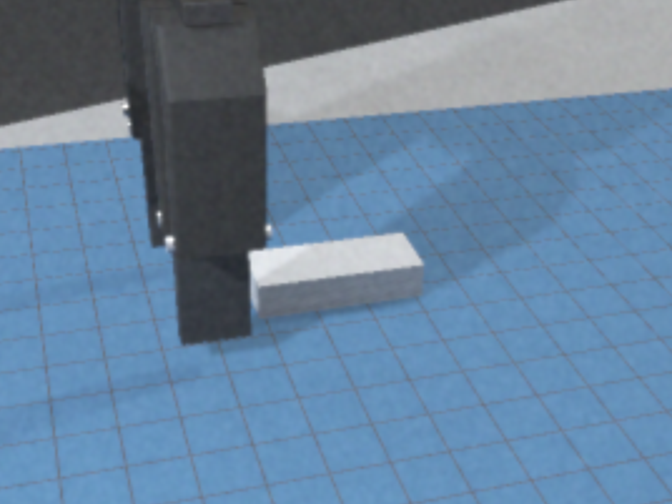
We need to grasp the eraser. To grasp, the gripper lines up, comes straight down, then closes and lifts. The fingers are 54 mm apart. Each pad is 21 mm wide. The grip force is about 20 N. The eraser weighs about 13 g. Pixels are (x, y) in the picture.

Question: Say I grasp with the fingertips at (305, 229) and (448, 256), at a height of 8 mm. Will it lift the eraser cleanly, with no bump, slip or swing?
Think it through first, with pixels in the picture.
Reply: Way in: clear.
The fingers overlap it by 5 mm from their tips.
They meet a corner or a slope.
That's too steep for friction to hold.
Answer: No
